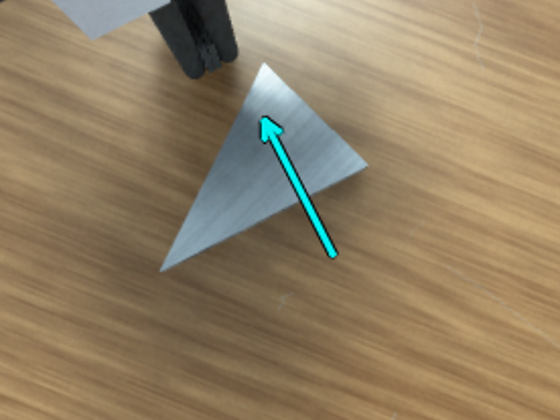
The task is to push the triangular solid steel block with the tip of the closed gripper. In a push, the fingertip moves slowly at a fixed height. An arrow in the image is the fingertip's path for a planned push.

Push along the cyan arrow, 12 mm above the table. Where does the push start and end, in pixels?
From [333, 254] to [264, 120]

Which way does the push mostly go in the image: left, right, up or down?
up

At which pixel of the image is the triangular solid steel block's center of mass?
[265, 168]

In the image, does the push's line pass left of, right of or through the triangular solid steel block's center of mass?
Right of it

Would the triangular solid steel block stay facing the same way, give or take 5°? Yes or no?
No
